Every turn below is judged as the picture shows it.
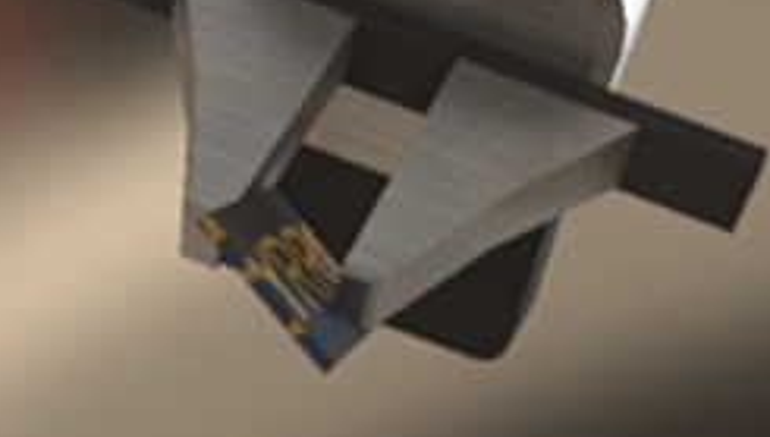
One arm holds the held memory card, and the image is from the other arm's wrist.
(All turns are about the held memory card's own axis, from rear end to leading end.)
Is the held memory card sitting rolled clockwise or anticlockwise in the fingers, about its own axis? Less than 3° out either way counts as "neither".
Clockwise
